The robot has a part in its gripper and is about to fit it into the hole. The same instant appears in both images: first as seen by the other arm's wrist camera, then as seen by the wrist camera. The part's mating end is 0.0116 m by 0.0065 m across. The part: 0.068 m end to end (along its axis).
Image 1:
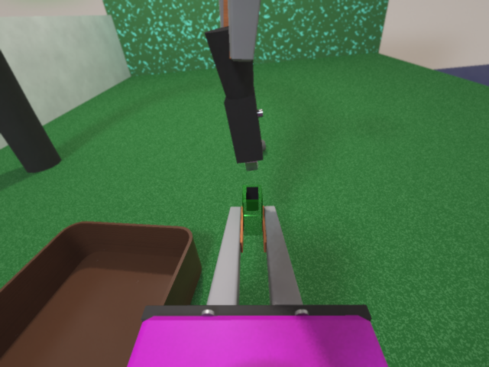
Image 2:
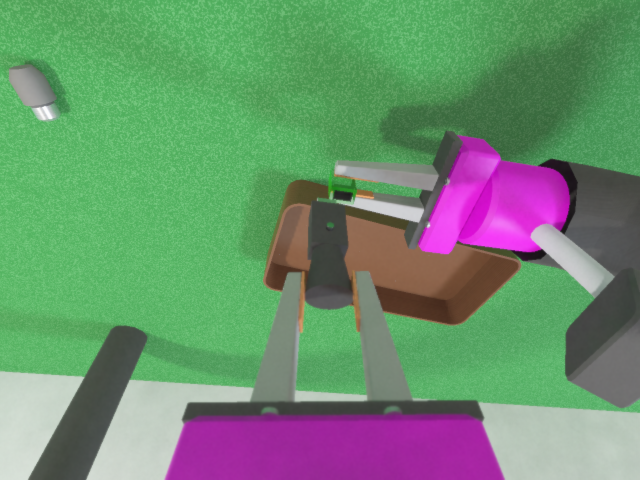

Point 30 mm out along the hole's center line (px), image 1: (251, 144)

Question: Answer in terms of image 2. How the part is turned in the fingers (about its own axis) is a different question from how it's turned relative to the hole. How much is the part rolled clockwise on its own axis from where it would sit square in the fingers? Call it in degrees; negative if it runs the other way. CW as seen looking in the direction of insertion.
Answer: 12

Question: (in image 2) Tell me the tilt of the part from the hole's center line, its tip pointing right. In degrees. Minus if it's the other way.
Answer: 0
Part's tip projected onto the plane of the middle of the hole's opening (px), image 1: (252, 182)
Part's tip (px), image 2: (325, 202)
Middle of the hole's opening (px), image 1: (252, 192)
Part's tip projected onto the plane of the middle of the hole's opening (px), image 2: (325, 193)
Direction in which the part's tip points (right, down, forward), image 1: [0.17, 0.80, 0.58]
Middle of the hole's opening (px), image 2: (342, 195)

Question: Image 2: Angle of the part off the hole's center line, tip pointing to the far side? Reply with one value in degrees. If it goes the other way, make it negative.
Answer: -8

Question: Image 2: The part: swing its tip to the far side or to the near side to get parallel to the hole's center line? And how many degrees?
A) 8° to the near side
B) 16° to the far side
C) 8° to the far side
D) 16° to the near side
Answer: C
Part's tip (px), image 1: (252, 165)

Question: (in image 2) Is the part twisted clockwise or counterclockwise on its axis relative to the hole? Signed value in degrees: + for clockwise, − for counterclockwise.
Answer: 1
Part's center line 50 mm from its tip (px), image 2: (328, 267)

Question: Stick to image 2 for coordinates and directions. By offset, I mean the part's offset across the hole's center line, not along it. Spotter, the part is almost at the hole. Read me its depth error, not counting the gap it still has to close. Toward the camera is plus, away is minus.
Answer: +3.0 mm
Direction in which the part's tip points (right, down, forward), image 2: [-0.01, -0.72, 0.70]
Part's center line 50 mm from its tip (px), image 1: (236, 73)

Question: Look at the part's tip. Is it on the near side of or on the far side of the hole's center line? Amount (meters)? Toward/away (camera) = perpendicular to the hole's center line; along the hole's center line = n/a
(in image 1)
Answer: Far side, 0.0111 m
